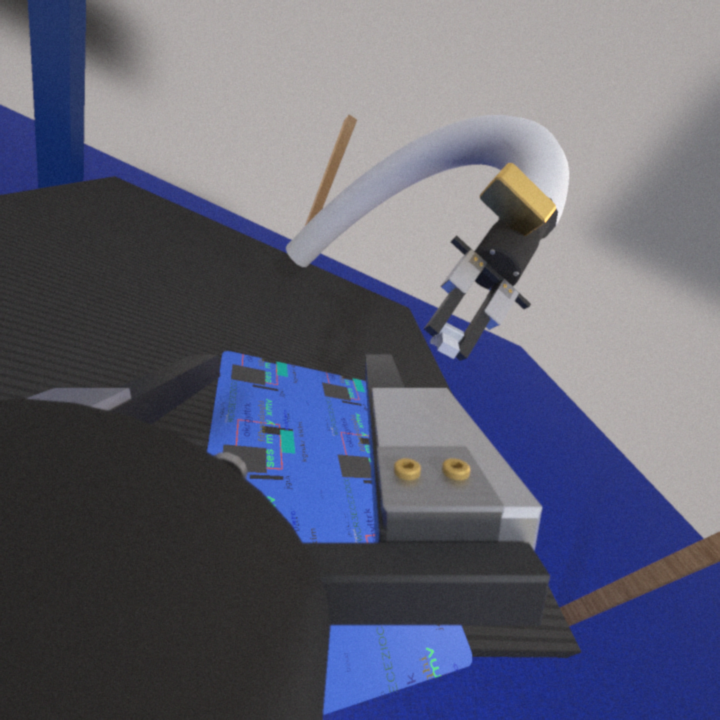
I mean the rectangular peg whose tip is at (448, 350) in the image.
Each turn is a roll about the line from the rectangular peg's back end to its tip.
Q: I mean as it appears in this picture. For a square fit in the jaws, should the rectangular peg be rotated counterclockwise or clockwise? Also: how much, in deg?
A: 13 degrees clockwise
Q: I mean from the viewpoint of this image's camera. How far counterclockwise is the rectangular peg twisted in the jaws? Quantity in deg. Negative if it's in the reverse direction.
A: 13
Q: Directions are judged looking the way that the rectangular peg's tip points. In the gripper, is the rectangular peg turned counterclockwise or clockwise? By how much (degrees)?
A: 13 degrees clockwise
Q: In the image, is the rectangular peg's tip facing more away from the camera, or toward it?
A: Toward
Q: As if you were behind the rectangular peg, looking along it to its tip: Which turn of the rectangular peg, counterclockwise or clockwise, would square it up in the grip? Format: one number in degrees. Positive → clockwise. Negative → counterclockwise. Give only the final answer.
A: -13
